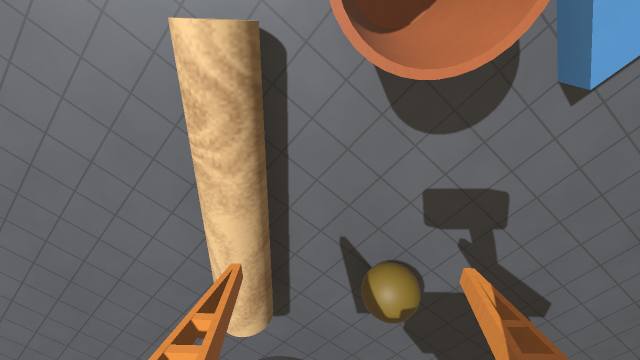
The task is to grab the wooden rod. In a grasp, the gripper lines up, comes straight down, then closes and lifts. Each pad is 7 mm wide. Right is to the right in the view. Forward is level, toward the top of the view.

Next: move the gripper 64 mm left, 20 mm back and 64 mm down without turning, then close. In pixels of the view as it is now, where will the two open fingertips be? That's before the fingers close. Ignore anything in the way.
(165, 214) and (301, 217)

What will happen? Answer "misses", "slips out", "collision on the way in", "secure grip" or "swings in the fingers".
slips out

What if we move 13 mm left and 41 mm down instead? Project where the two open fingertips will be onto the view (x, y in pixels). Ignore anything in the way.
(237, 209) and (402, 212)

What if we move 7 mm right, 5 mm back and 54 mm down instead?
(280, 204) and (433, 206)

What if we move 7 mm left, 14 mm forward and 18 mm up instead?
(196, 280) and (469, 285)

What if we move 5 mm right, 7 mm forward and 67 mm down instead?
(279, 173) and (426, 175)

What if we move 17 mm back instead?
(247, 303) and (451, 307)

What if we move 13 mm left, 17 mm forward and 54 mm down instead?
(239, 167) and (400, 169)

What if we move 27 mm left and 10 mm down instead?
(181, 251) and (383, 255)
